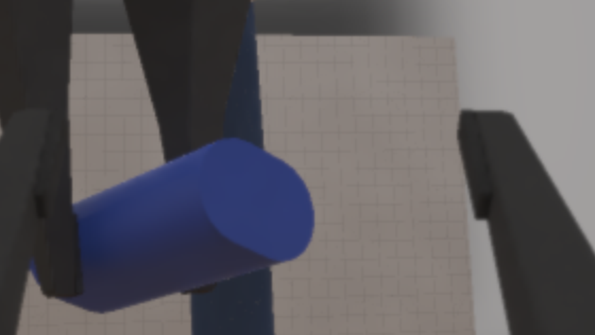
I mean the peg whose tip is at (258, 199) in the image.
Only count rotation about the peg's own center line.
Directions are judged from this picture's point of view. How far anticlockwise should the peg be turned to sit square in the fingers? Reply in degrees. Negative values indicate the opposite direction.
20
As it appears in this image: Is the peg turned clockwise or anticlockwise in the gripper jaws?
Clockwise
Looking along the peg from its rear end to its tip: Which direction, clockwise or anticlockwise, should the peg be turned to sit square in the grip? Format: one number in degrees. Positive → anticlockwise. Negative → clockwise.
-20
